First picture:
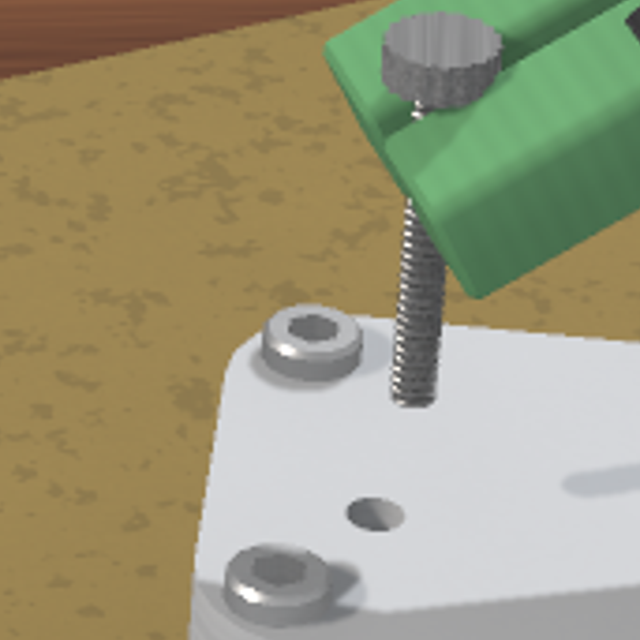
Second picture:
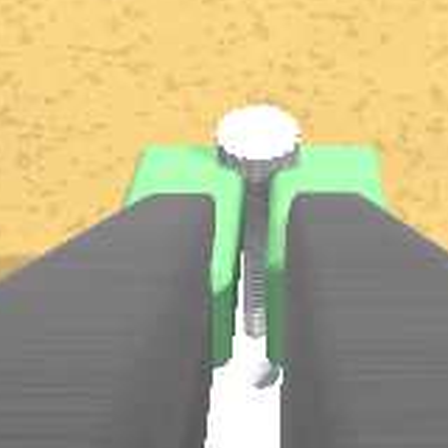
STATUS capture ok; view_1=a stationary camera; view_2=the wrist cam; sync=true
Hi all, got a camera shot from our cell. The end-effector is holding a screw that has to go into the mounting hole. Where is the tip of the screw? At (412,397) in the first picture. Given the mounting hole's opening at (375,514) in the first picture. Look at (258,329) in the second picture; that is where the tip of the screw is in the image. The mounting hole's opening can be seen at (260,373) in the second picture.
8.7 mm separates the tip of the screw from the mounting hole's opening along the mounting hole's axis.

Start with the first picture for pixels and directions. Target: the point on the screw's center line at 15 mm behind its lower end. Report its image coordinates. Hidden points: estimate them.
(430,189)
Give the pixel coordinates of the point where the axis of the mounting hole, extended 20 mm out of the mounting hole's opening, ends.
(402,245)
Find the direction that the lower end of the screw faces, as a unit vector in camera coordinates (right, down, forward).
[-0.02, 0.78, 0.62]
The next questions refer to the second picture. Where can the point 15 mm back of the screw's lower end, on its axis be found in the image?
(258,217)
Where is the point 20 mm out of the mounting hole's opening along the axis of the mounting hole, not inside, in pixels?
(258,234)
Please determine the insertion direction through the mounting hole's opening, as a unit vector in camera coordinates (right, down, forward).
[-0.01, 0.74, 0.67]
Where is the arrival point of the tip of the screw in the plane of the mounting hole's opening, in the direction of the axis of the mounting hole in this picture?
(259,386)
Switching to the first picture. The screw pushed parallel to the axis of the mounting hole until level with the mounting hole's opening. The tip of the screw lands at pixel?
(400,512)
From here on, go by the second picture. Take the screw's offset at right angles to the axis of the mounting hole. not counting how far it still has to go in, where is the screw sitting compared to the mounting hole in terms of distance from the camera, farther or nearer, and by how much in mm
nearer, 1.7 mm
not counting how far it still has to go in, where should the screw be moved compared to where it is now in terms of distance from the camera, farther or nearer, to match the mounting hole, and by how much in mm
farther, 1.7 mm
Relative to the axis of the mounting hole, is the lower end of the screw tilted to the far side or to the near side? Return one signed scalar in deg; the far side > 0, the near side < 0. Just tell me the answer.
-0.7
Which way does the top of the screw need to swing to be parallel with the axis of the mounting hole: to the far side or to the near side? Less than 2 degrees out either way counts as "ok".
ok
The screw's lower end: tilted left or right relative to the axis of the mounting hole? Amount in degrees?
0.8 degrees left
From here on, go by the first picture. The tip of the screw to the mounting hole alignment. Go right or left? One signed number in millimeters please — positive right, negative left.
-1.6
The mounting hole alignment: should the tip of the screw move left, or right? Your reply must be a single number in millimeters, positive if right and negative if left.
-1.6
